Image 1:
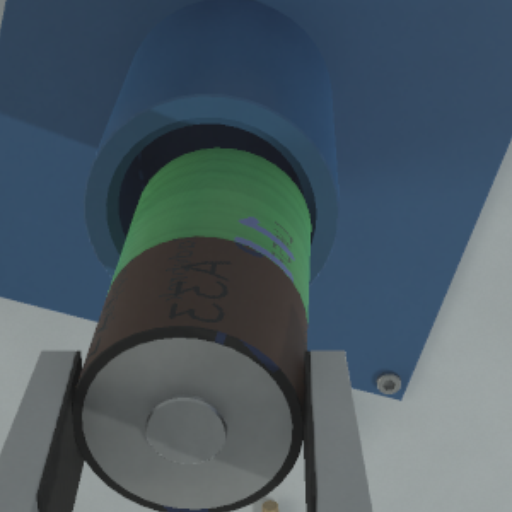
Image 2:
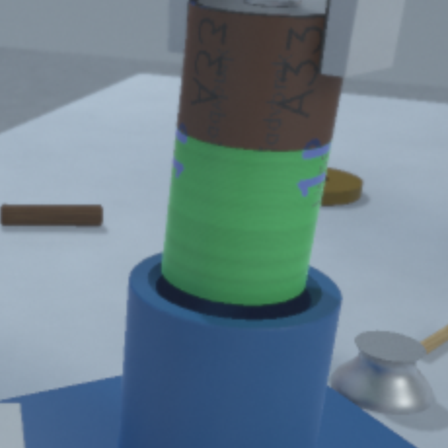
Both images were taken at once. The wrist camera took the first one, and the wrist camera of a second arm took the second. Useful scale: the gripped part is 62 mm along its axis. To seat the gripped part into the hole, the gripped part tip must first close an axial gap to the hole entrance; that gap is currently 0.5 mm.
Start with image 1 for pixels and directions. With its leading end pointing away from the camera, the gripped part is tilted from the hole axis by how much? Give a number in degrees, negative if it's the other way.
-1

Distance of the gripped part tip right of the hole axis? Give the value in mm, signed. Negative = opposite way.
2.5

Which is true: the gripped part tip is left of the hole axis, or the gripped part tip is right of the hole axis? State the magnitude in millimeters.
Right, 2.5 mm

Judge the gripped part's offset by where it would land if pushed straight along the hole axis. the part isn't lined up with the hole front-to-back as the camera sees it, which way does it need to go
forward, toward the camera
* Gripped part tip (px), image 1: (223, 227)
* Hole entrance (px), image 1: (211, 215)
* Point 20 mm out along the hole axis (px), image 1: (203, 267)
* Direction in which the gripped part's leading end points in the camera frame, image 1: [0.05, -0.45, 0.89]
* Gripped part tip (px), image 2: (232, 275)
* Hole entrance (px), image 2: (233, 282)
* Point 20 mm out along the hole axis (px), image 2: (242, 200)
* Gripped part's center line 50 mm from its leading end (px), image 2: (263, 58)
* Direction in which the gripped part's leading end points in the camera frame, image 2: [-0.02, 0.90, 0.44]
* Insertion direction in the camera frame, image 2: [0.00, 0.91, 0.42]
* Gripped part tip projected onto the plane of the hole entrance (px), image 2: (231, 277)
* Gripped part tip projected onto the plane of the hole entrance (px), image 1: (223, 226)

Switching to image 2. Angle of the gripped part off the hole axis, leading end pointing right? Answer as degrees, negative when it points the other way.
-1
